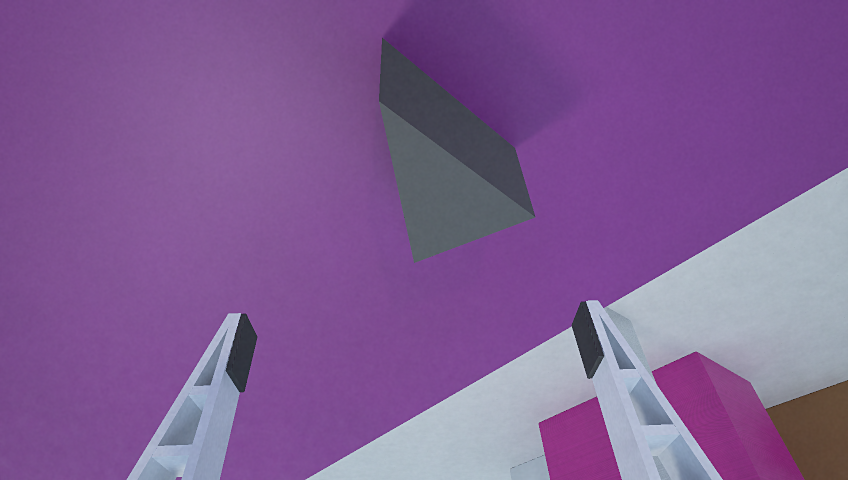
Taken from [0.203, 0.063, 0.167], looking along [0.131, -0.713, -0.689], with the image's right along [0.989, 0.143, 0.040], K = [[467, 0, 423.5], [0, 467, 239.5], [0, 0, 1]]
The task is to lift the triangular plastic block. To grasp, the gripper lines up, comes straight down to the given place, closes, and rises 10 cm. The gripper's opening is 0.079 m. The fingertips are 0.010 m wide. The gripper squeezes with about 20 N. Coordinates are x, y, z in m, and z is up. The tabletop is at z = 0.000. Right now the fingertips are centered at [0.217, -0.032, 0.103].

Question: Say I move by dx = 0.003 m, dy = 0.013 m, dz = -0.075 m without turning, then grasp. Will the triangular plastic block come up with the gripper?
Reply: Yes

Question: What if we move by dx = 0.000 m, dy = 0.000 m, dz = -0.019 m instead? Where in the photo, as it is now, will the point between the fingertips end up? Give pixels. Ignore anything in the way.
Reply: [413, 259]

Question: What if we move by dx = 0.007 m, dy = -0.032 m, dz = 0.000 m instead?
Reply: [423, 381]

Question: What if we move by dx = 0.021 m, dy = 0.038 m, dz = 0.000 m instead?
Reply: [548, 212]

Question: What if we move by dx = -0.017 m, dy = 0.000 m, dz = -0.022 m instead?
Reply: [349, 249]
